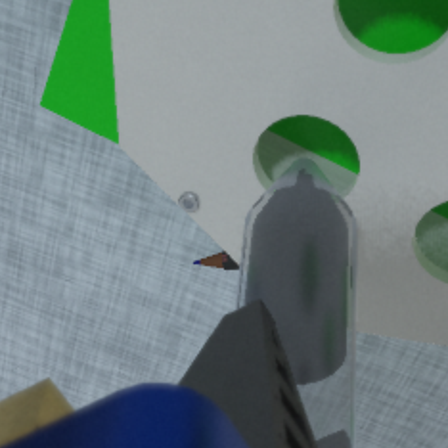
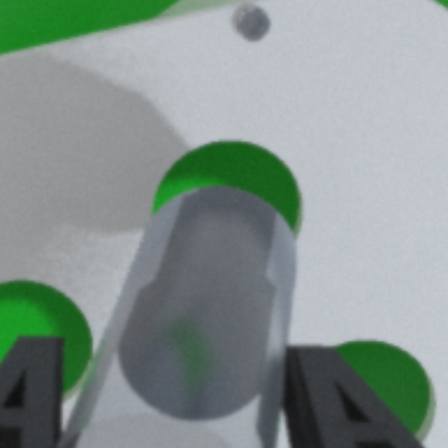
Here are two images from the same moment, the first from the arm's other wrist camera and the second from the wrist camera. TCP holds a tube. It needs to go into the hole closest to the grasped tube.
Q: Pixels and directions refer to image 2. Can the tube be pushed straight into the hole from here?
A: Not yet. Swing the tube's rear end 10° right and 5° up in the image, pivoting on its tip. Then guide it straight in.
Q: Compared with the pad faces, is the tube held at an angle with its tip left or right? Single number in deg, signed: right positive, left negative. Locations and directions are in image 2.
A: 10
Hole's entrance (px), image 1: (305, 163)
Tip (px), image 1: (303, 168)
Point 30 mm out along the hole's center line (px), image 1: (269, 257)
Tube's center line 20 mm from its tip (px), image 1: (299, 240)
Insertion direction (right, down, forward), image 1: [0.32, -0.64, 0.70]
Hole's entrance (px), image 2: (227, 213)
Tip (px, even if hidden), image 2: (228, 217)
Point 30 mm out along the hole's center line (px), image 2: (253, 274)
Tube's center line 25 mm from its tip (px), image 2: (211, 283)
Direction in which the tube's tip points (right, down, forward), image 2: [0.26, -0.37, 0.89]
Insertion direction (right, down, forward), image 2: [0.09, -0.30, 0.95]
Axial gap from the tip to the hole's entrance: 2 mm
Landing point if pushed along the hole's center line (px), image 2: (227, 214)
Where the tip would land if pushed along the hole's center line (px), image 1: (305, 163)
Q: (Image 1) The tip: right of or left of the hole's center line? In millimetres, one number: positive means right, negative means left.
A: 0
